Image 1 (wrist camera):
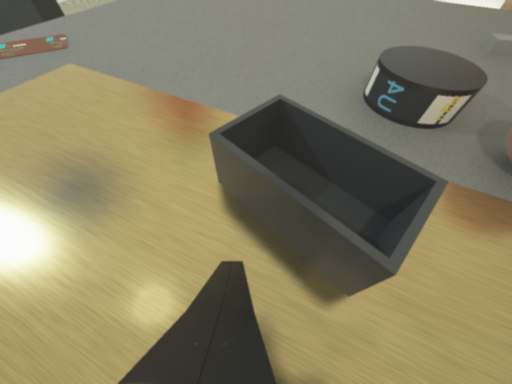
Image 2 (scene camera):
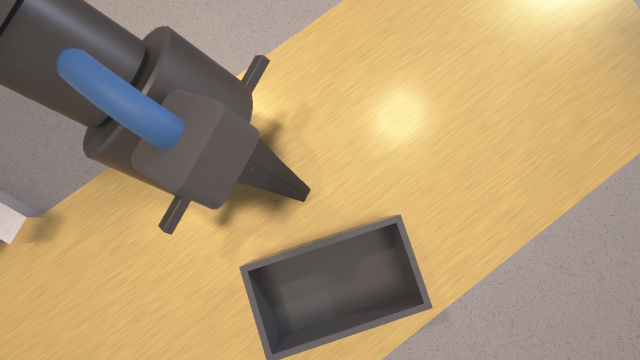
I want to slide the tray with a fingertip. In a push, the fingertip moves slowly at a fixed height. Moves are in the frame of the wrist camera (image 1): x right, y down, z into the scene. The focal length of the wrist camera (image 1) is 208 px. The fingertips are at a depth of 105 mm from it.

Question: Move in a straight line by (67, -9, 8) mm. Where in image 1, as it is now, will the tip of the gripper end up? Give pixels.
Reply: (358, 243)

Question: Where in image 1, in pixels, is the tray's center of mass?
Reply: (307, 186)

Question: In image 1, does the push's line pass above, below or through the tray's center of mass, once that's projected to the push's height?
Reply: Below it

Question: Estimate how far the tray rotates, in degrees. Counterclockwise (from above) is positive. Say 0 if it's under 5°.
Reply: 24

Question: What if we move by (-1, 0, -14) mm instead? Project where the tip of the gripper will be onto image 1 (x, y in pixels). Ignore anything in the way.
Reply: (227, 275)
